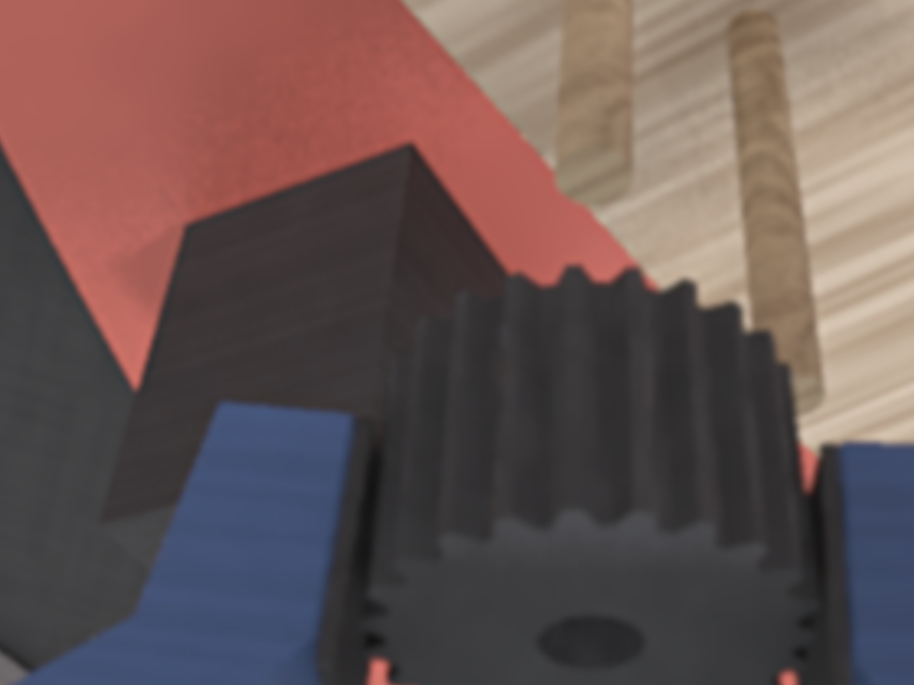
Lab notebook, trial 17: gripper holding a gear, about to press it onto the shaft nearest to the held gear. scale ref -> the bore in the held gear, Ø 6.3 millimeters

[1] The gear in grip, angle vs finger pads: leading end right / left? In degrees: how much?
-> 3° left
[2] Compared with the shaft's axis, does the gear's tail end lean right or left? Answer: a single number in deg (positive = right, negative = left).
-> 1
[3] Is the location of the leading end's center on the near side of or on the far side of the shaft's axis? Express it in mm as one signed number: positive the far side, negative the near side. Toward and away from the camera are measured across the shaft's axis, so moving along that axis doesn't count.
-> 5.2
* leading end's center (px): (589, 406)
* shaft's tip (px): (594, 176)
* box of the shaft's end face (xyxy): [554, 146, 633, 205]
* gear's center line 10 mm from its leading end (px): (590, 529)
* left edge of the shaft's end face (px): (554, 175)
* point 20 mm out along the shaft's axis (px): (589, 390)
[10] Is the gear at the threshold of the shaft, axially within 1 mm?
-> no
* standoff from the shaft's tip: 17.0 mm
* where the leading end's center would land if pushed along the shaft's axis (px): (593, 229)
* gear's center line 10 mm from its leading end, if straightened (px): (587, 529)
